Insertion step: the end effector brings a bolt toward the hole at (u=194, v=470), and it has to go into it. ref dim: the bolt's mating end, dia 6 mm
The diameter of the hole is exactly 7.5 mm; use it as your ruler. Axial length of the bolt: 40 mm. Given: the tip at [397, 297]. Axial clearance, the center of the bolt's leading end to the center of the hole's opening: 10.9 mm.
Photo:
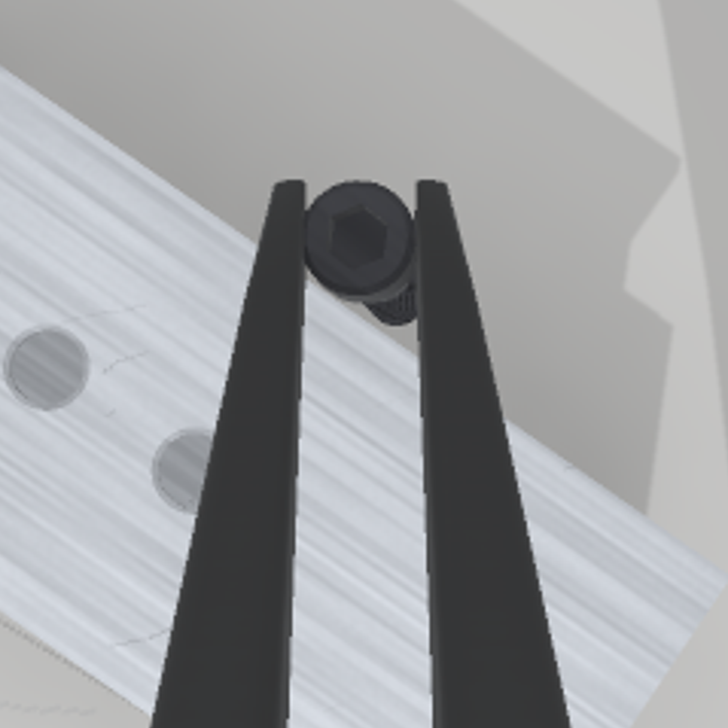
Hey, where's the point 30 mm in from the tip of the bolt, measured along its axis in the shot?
[368, 254]
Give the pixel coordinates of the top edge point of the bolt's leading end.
[397, 267]
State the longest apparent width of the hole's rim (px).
75 px
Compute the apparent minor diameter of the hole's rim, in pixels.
73 px
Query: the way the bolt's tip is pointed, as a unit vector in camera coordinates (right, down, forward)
[0.10, 0.13, 0.99]
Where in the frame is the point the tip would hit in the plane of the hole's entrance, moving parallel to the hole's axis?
[390, 304]
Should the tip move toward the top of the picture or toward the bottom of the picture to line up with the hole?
Down
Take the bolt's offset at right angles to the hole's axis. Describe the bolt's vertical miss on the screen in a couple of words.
Too far up
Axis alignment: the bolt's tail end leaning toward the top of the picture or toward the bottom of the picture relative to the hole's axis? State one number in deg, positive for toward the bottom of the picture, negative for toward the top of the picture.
-3
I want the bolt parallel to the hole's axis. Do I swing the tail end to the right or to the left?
Right
